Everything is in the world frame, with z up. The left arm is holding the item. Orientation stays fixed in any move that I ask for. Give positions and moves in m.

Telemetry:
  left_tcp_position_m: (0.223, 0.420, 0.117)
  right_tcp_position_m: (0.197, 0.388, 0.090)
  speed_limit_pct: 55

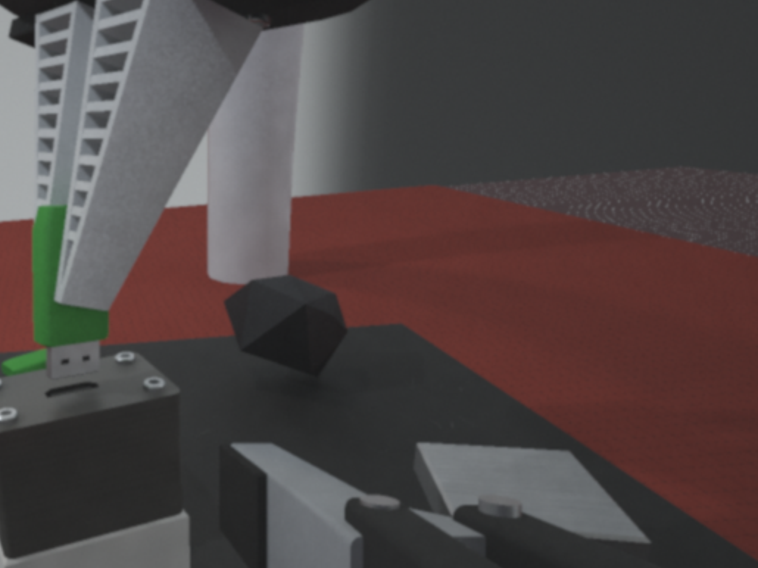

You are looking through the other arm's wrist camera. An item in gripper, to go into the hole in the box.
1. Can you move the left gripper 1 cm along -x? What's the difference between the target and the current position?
(-0.010, 0.000, 0.000)
